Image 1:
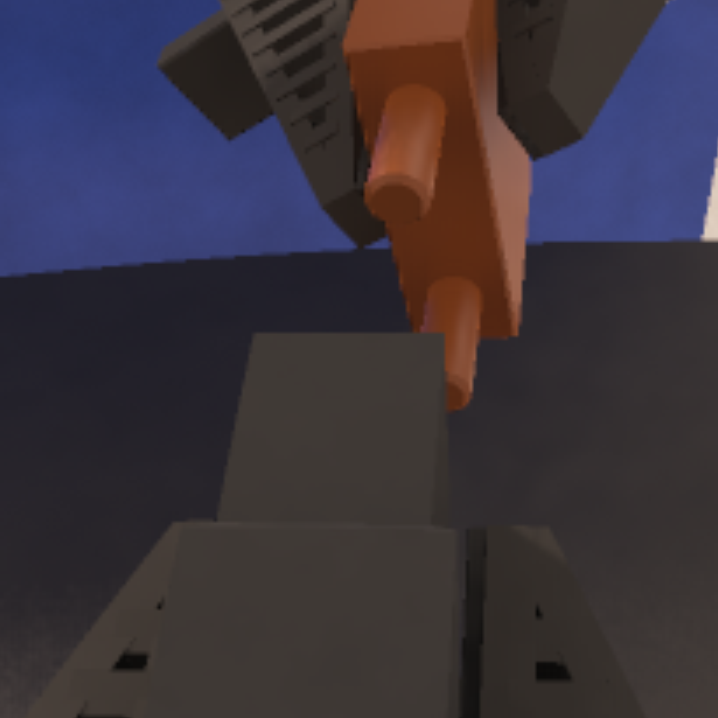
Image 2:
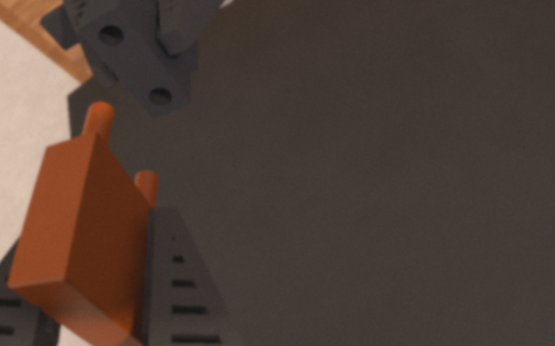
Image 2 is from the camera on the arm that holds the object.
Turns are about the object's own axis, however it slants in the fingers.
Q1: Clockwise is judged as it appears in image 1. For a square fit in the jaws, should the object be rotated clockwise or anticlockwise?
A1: anticlockwise
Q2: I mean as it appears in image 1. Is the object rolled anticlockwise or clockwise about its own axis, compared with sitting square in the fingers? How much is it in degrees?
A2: 24.6° clockwise
